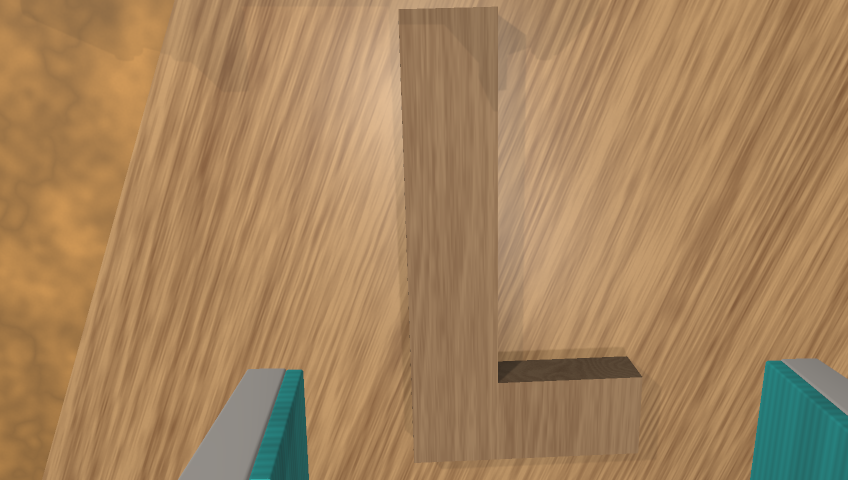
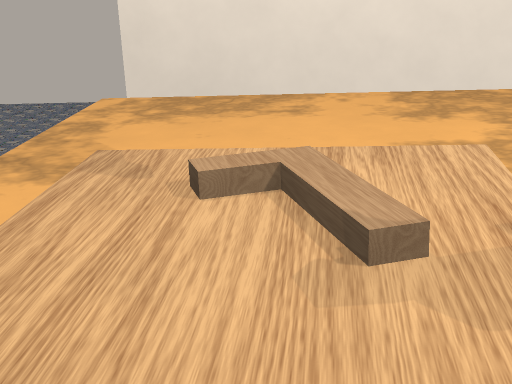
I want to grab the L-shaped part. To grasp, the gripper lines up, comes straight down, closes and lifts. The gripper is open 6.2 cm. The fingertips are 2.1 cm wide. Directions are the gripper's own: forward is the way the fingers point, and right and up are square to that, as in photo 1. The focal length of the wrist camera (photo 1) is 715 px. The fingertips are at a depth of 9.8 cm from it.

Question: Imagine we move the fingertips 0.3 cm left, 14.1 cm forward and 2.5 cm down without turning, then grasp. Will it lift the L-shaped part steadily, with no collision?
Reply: Yes.

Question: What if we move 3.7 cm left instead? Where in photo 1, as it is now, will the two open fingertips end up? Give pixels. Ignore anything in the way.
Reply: [30, 443] and [489, 433]

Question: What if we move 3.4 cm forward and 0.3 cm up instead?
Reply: [329, 325] and [668, 319]
